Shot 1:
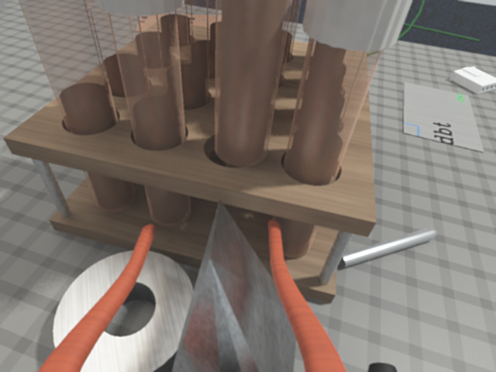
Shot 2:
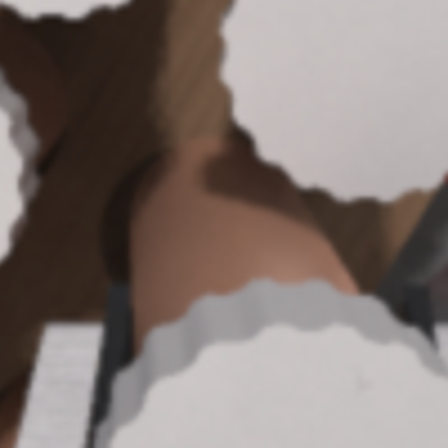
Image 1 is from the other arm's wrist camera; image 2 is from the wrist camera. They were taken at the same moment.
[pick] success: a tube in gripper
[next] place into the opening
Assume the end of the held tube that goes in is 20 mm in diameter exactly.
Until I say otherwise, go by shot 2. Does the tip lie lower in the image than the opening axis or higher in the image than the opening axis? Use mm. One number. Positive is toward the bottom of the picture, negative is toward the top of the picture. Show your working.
Tip at (215, 218), opening at (195, 239)
Gap along the axis ≈ 0.6 mm
Pushed straight in, it lands at (215, 217)
Its miss has a component of 21.1 px toward the top of the picture
Scale that way ≈ 8.33 px/mm
Offset = 21.1 / 8.33 = 2.5 mm
Answer: -2.5

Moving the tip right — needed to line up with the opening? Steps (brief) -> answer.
Tip at (215, 218), opening at (195, 239)
Gap along the axis ≈ 0.6 mm
Pushed straight in, it lands at (215, 217)
Its miss has a component of 20.3 px right
Scale that way ≈ 8.45 px/mm
Offset = 20.3 / 8.45 = 2.4 mm
Answer: No

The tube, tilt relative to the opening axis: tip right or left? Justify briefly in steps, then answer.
Tip at (215, 218)
50 mm back along its center line: (241, 310)
If it were straight, that would be at (215, 306)
The difference has a component of 26.1 px right
At about 11.02 px/mm, that's 26.1 / 11.02 = 2.4 mm
Its rear end leans asin(2.4 / 50) = 3° that way, so its tip points left
Answer: Left
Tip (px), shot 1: (241, 150)
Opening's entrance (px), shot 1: (232, 148)
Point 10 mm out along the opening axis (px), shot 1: (234, 126)
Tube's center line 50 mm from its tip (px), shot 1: (253, 10)
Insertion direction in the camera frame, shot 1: [-0.06, 0.71, 0.70]
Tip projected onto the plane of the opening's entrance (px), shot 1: (240, 151)
